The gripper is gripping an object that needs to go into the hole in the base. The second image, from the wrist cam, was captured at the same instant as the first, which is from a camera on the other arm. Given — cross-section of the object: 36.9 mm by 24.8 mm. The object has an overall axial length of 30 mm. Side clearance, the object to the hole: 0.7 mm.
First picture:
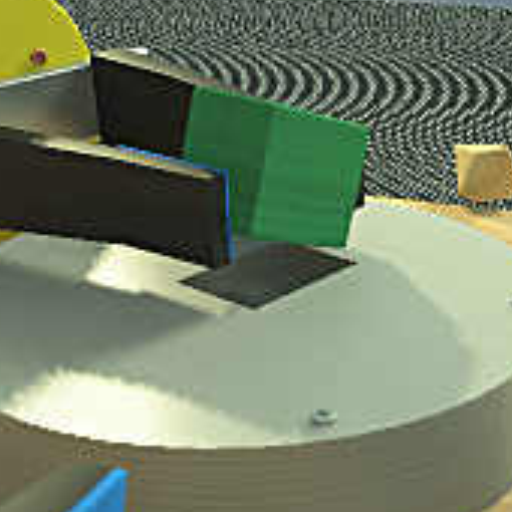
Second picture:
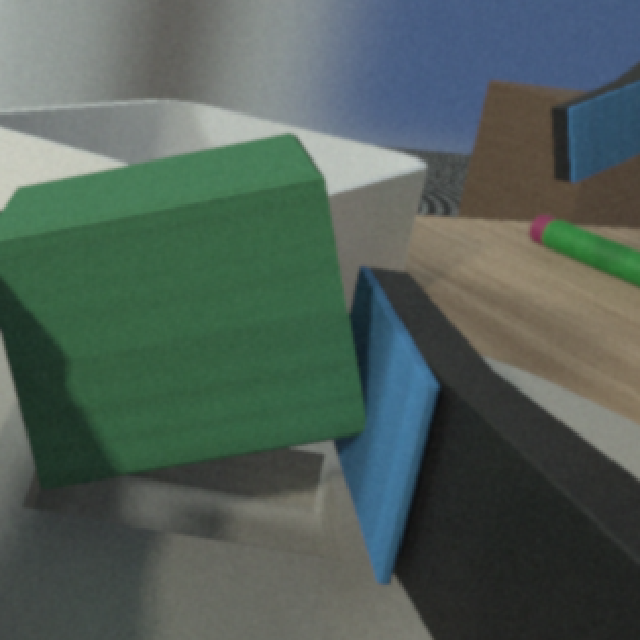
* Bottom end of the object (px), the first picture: x=261, y=233
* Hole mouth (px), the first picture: x=268, y=272
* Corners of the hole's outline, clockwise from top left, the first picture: x=175, y=282, x=282, y=238, x=358, y=262, x=253, y=310
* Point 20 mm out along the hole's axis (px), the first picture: x=265, y=193
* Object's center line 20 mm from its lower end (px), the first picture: x=277, y=150
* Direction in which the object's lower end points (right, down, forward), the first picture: [-0.22, 0.94, 0.27]
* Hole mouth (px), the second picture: x=188, y=478
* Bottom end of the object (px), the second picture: x=200, y=416
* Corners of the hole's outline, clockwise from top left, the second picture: x=54, y=409, x=325, y=453, x=352, y=563, x=22, y=507
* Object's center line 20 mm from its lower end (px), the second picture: x=168, y=263
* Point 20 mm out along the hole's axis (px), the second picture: x=214, y=331
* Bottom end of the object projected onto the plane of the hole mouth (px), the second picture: x=187, y=485
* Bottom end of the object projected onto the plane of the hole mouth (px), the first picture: x=263, y=270
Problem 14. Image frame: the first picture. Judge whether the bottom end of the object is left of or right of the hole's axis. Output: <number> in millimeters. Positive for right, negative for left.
-1.4
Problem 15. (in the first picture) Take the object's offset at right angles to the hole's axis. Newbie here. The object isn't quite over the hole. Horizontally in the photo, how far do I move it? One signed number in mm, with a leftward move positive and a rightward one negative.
-1.4 mm
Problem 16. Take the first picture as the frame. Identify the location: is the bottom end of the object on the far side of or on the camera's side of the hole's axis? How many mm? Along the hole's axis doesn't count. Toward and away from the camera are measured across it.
1.3 mm to the far side
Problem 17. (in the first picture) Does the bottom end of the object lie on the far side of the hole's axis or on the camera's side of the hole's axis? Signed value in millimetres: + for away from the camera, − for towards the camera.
1.3
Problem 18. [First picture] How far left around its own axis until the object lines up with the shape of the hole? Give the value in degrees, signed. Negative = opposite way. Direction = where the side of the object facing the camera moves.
2
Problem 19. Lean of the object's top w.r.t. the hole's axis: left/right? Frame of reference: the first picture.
Right
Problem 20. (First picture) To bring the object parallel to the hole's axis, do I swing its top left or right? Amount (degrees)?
14° left
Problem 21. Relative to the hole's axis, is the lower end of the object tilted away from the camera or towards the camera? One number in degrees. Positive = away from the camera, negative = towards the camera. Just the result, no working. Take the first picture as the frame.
-15
